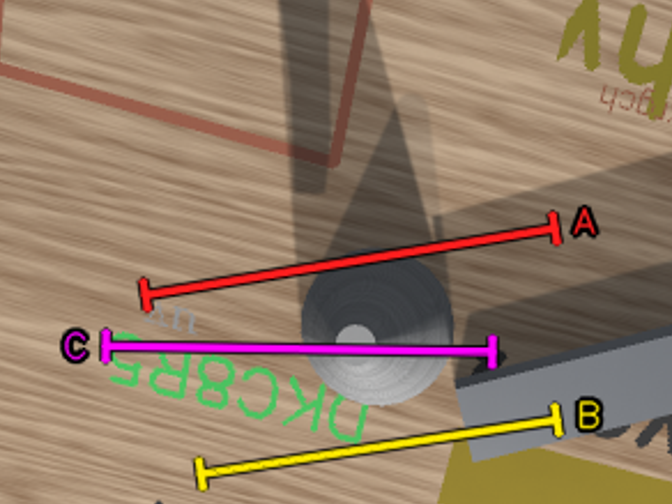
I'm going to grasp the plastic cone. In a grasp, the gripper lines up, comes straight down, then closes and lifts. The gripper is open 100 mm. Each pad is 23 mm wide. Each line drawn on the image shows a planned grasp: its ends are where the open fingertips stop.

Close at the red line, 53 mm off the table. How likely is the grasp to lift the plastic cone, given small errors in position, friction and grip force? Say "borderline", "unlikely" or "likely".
unlikely
